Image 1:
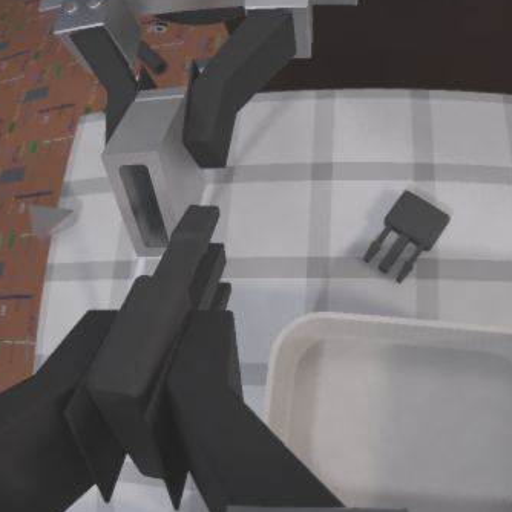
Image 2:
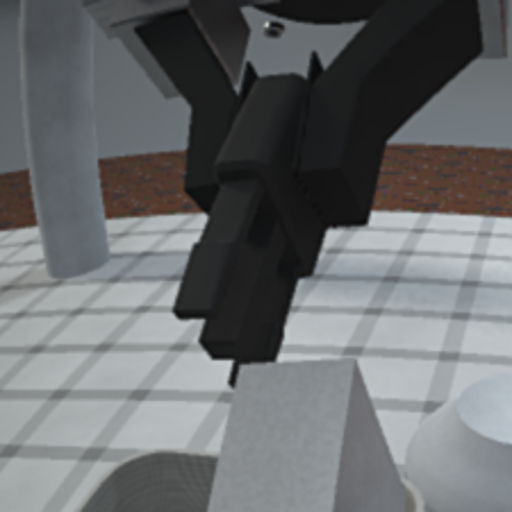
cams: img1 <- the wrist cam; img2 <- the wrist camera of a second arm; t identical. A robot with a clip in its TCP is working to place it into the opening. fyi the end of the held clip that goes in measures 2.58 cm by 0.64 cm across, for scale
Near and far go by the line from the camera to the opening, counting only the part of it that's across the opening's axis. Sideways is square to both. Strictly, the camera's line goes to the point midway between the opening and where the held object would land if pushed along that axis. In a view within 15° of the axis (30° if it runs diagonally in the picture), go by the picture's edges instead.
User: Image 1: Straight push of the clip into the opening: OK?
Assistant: No. Tilt the clip's tail end 7.3° right and 3.4° away from the camera, pivoting on its tip. Shift the clip 17.2 mm left and 8.4 mm away from the camera. Then guide it straight in.
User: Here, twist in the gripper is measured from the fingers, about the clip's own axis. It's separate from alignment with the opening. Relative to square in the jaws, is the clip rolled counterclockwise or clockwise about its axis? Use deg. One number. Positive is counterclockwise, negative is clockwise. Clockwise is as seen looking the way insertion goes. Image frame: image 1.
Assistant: -0.3
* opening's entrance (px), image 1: (145, 209)
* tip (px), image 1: (211, 250)
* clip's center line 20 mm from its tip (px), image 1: (183, 319)
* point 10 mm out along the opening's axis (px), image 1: (134, 238)
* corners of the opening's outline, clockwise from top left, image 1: (117, 165), (146, 163), (171, 247), (145, 248)
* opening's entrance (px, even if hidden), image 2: (332, 436)
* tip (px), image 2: (222, 353)
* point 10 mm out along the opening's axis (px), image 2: (343, 374)
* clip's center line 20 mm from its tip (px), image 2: (258, 245)
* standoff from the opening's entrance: 14.8 mm
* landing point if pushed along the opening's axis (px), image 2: (200, 440)
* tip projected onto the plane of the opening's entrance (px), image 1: (222, 205)
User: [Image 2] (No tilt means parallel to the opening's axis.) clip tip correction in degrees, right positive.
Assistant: 2.1
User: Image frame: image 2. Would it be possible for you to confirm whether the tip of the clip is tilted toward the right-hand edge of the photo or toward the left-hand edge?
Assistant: It is tilted toward the left-hand edge.
